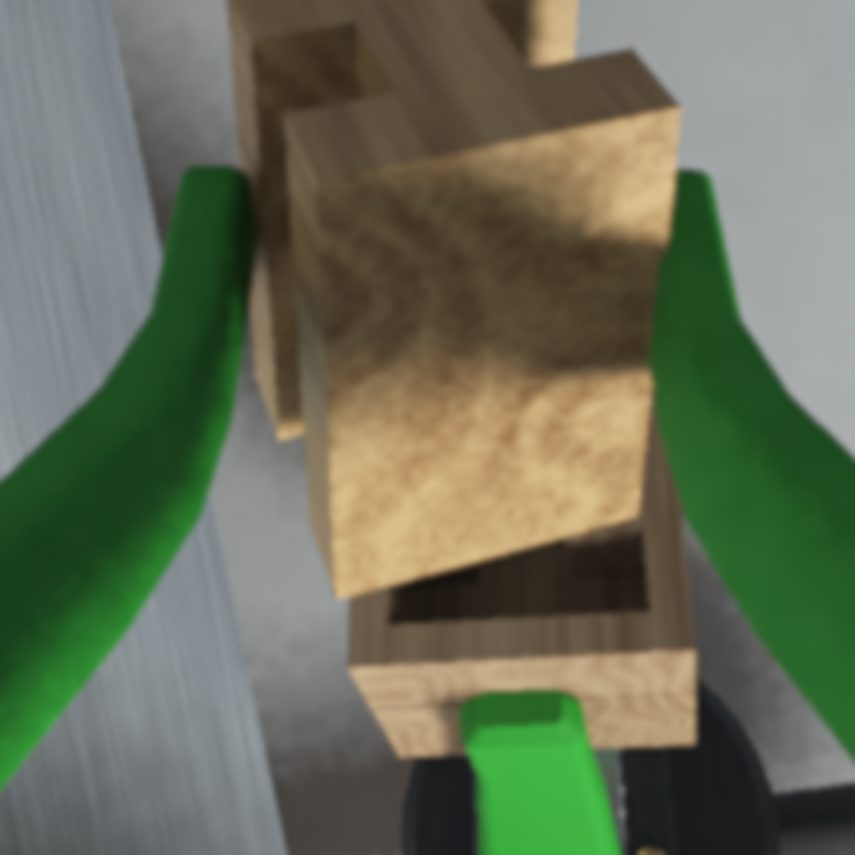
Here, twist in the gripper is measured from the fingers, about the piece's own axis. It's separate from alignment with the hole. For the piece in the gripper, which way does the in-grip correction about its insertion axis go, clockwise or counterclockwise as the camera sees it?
clockwise

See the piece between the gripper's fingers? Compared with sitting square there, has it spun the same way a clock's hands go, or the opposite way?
It has spun the opposite way to a clock's hands, by 20°.

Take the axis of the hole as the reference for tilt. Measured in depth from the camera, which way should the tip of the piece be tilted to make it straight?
Away from the camera

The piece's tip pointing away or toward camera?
toward

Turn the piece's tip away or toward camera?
away

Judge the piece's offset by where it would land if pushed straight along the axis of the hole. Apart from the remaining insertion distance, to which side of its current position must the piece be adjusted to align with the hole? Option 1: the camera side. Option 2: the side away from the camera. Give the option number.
2

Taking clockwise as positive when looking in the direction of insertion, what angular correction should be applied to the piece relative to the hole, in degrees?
20°

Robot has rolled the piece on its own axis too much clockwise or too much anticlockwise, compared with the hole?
anticlockwise

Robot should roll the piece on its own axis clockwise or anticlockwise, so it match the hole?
clockwise

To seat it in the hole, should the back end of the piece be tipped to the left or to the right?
left

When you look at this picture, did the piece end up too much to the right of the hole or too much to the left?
left

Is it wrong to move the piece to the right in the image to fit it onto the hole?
No

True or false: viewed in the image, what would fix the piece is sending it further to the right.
True
